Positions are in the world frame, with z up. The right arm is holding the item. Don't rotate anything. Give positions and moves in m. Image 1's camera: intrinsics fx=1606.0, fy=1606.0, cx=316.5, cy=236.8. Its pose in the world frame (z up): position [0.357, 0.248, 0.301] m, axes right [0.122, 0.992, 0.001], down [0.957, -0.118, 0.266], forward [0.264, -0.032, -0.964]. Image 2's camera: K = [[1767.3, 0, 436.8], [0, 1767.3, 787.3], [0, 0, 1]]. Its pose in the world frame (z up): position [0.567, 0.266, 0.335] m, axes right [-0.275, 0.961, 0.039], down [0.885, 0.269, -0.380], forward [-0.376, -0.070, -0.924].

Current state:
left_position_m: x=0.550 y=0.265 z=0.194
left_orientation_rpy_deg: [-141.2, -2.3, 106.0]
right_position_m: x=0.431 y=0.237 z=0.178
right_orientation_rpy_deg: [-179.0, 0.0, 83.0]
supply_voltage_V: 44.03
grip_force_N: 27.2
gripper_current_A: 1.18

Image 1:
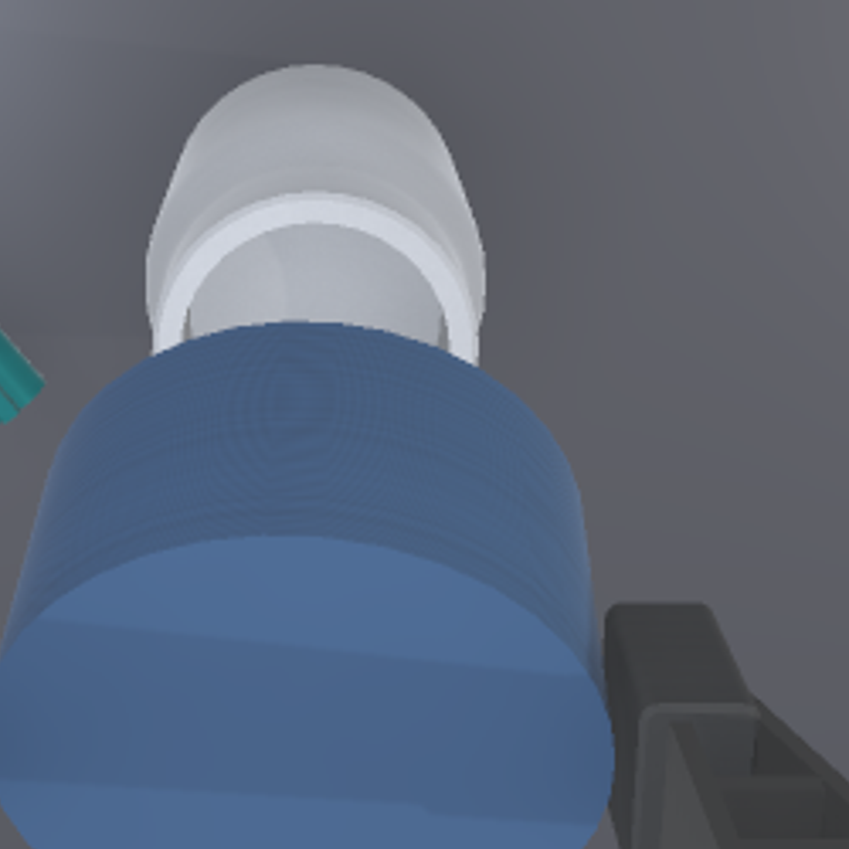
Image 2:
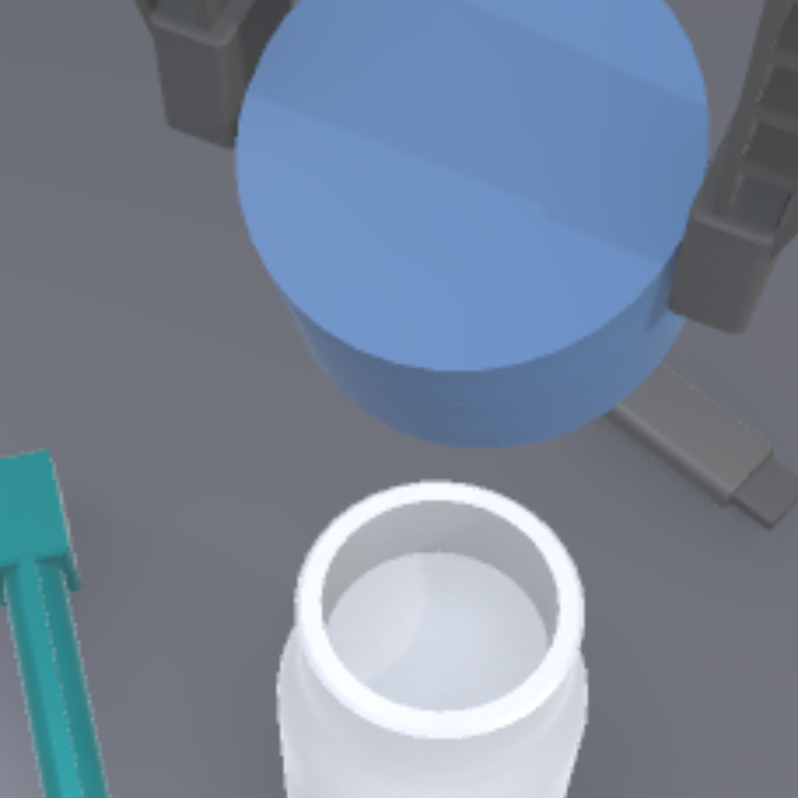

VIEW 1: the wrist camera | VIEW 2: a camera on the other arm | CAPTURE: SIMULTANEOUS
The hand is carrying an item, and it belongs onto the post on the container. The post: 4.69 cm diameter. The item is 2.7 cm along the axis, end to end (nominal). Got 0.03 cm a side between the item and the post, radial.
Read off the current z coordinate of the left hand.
0.194
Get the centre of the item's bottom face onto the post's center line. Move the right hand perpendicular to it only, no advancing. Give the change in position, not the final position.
x=0.009 y=-0.001 z=0.000
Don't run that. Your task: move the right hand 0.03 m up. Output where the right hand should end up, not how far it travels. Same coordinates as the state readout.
x=0.431 y=0.237 z=0.208
